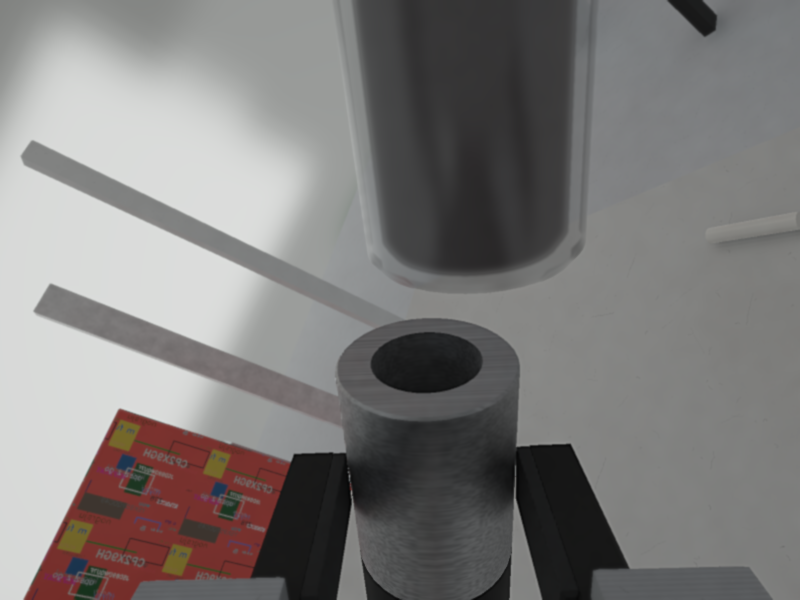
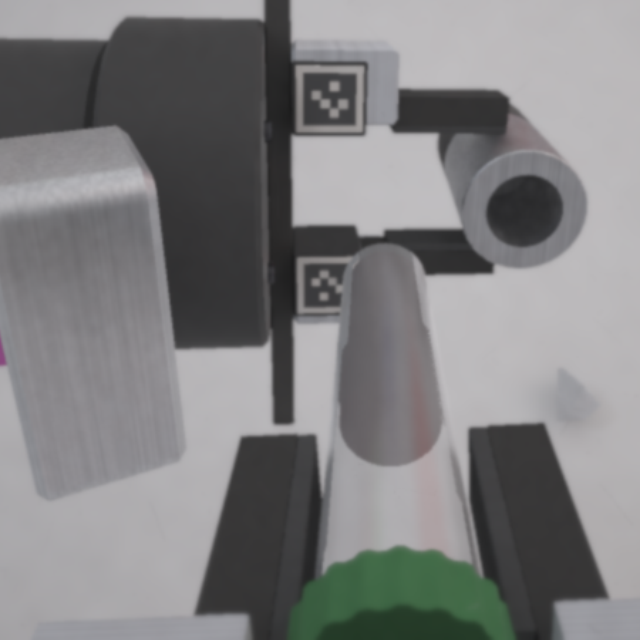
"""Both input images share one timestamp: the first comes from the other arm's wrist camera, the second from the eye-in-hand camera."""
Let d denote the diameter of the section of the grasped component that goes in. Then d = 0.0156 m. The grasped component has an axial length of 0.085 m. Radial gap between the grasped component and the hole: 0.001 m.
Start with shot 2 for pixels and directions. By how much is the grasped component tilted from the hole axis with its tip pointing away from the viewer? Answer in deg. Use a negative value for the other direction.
2
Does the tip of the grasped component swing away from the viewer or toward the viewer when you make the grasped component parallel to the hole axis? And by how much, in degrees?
Toward, 2 degrees
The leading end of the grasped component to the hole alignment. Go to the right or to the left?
Right
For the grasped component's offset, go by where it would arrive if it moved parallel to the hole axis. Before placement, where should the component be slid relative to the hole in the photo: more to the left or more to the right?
It should be slid more to the right.
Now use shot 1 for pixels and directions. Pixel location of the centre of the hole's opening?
[426, 359]
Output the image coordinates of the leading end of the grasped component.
[473, 252]
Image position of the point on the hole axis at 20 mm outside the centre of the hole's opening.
[420, 239]
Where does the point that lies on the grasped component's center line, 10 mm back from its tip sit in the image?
[467, 111]
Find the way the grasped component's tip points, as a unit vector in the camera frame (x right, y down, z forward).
[0.11, 0.89, 0.44]
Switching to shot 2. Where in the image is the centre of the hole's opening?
[524, 211]
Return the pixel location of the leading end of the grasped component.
[384, 280]
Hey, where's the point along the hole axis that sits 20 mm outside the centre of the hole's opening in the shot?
[544, 245]
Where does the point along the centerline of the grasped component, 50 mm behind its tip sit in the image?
[391, 436]
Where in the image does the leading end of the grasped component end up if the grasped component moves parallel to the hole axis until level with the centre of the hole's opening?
[381, 224]
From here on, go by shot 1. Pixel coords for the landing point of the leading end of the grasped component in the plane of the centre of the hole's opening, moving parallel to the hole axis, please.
[474, 533]
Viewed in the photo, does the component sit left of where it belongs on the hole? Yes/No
No
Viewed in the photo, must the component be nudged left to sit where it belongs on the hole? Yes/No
Yes
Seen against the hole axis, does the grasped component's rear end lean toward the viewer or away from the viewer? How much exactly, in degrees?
0 degrees
